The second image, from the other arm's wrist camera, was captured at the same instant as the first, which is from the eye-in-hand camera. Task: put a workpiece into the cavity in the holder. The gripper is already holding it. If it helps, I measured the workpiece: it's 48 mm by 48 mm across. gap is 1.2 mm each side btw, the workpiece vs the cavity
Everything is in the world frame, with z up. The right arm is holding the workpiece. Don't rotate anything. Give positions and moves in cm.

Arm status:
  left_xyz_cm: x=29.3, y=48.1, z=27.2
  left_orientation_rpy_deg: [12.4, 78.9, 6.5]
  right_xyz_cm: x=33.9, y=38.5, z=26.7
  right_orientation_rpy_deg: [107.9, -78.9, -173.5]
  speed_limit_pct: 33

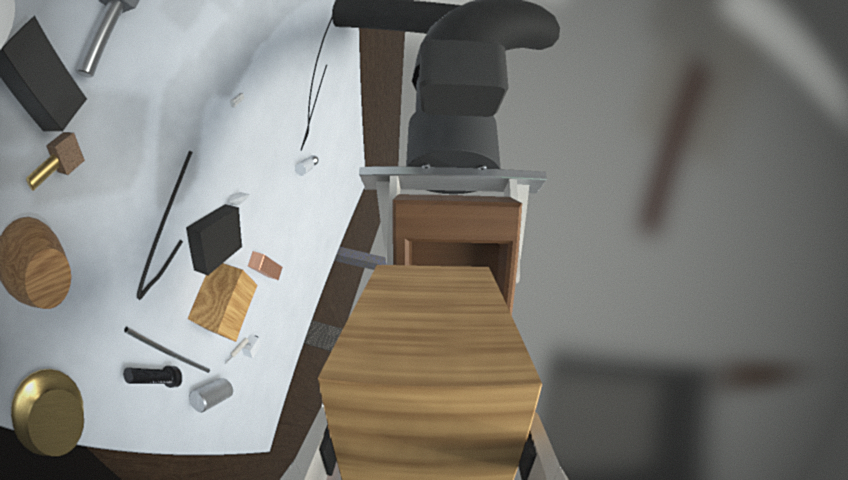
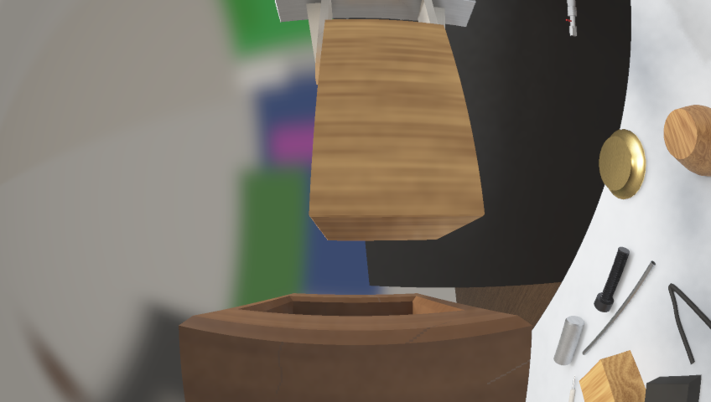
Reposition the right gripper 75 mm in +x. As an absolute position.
x=41.4, y=38.5, z=26.7
